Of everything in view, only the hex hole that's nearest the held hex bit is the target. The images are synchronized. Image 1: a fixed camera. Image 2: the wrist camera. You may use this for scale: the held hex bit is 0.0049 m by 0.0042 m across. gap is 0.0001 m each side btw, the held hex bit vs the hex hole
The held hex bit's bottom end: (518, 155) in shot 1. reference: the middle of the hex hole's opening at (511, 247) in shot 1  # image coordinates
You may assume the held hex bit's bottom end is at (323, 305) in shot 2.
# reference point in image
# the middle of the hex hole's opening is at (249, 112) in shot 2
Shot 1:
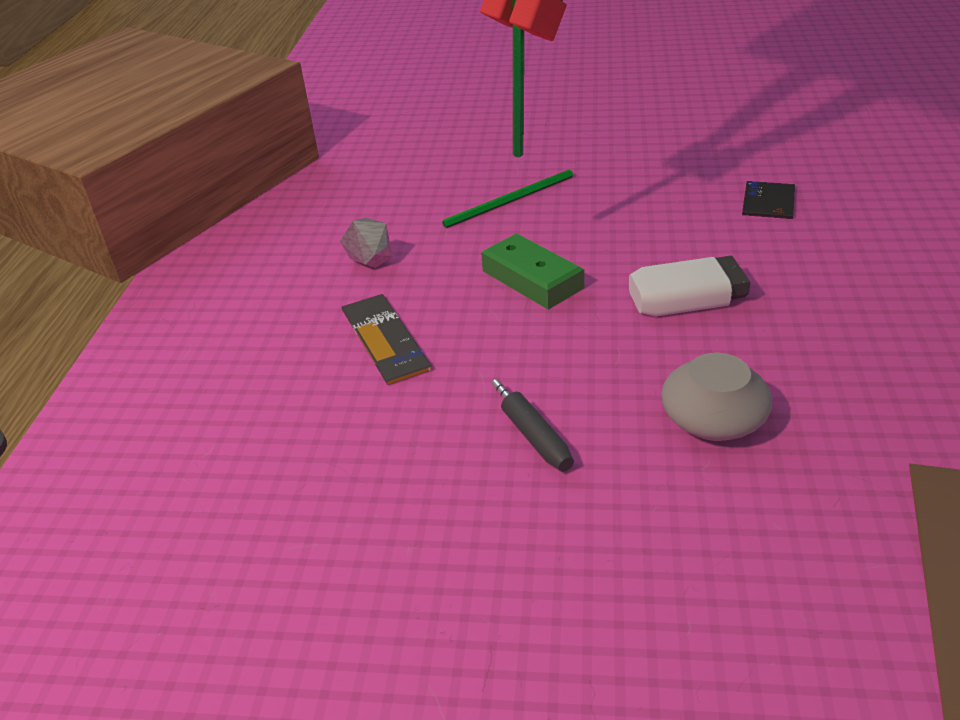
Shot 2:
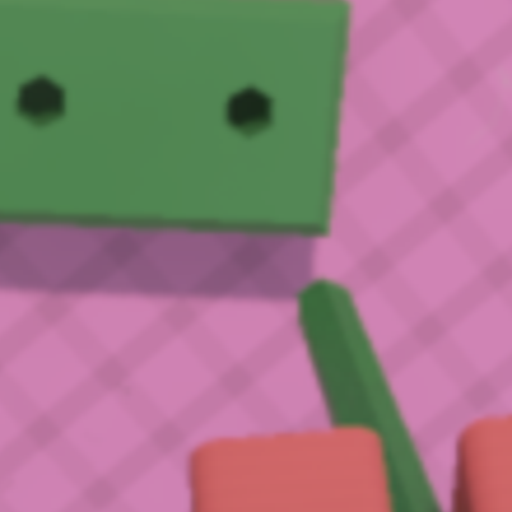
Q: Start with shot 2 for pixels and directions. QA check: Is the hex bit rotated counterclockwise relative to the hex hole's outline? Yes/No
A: Yes
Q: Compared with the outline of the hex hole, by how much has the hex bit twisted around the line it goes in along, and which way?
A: Anticlockwise, 8°.
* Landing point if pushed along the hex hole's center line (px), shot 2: (241, 184)
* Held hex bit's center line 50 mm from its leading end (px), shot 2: (397, 504)
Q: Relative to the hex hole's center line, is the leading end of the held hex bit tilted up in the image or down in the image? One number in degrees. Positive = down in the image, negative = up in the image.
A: 1
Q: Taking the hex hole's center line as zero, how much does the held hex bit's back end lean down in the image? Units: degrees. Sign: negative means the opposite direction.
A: -1
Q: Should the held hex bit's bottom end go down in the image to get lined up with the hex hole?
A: No
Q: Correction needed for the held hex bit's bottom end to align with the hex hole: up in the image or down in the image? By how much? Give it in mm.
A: Up, 6.9 mm
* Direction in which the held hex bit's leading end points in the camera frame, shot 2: [-0.03, -0.39, 0.92]
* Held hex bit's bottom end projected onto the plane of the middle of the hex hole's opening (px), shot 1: (522, 241)
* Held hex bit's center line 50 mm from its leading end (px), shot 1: (518, 44)
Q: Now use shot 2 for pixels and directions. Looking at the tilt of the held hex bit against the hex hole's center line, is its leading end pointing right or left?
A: Right
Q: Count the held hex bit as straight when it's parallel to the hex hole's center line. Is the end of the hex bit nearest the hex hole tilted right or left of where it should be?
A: right
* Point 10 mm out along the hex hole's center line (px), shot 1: (509, 228)
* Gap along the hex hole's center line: 44.0 mm
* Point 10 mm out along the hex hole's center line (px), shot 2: (265, 133)
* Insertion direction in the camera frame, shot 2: [-0.12, -0.41, 0.91]
